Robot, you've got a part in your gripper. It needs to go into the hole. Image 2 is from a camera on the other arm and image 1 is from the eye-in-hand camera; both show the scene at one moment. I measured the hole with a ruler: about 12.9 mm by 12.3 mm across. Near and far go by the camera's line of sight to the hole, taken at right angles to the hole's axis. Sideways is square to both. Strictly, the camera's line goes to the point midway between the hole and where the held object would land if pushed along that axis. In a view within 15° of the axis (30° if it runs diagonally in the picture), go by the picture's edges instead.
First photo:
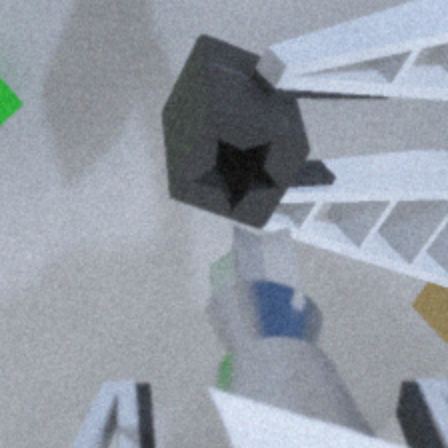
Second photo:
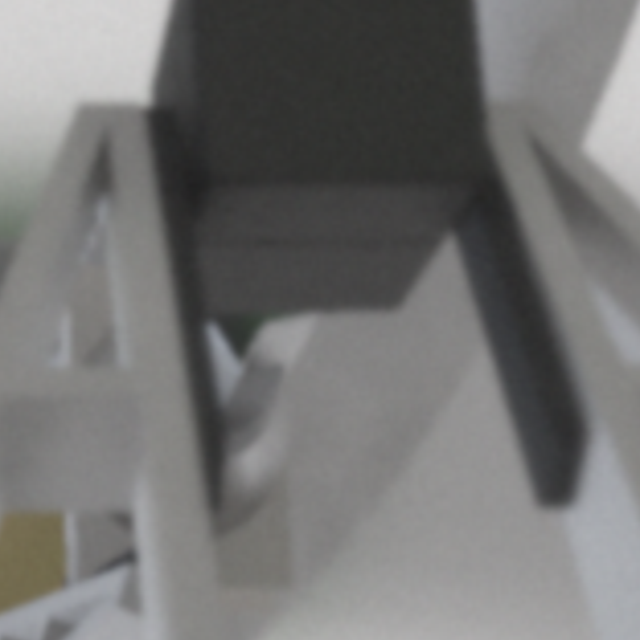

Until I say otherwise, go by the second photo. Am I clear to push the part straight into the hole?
Yes. It's lined up and straight, so guide it straight in.

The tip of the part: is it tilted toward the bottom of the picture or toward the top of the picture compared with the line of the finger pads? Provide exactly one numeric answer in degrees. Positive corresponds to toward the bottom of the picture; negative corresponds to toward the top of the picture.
0
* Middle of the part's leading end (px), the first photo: (254,256)
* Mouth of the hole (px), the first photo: (238,172)
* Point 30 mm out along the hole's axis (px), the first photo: (261,299)
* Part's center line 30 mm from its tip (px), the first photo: (281,411)
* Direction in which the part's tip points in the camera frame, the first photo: [-0.01, -0.71, 0.71]
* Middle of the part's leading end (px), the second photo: (235,288)
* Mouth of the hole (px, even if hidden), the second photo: (275,191)
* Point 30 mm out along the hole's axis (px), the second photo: (220,323)
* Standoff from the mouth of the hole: 20.6 mm
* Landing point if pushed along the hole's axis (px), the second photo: (275,193)
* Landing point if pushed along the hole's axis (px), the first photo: (239,172)
